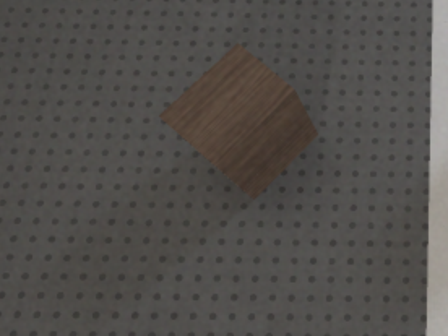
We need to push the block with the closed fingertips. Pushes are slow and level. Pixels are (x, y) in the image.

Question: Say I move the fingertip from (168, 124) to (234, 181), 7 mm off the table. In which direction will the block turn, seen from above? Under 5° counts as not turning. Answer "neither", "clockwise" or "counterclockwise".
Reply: counterclockwise
